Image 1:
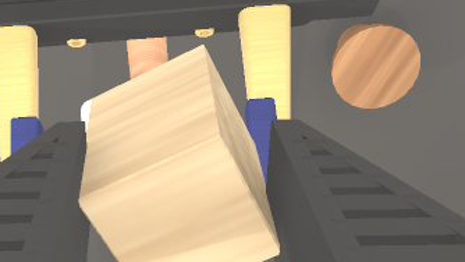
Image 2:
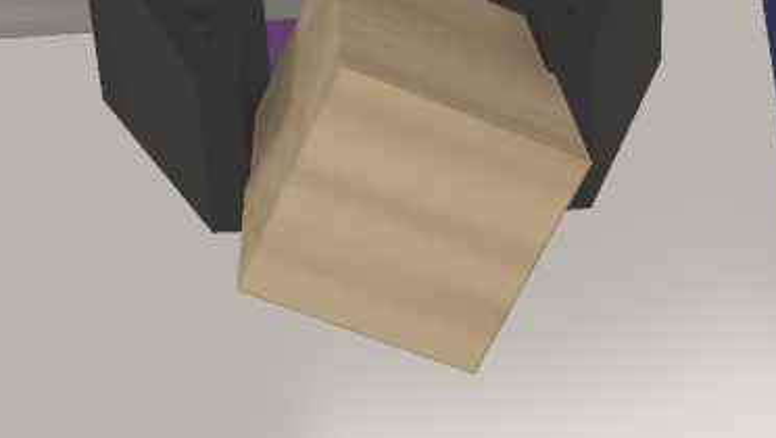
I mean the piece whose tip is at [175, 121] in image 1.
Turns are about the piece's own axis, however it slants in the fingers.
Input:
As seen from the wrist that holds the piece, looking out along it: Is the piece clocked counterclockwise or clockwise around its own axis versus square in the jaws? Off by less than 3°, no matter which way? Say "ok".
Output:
Counterclockwise
